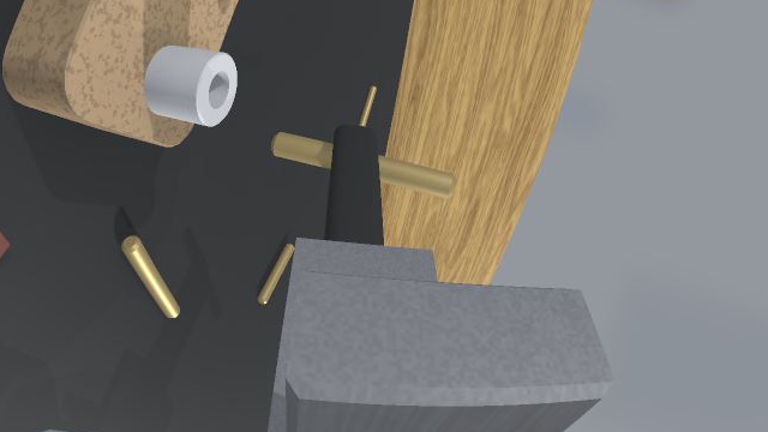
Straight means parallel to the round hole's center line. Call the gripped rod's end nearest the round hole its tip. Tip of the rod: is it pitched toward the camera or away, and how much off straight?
Toward, 4°

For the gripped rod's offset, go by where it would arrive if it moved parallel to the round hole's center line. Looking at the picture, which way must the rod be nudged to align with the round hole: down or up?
Up

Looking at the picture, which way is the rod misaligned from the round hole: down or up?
Down

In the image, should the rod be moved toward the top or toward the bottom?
Top

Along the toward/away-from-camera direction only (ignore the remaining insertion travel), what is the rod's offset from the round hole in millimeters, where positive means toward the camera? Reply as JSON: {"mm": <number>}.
{"mm": -27.3}
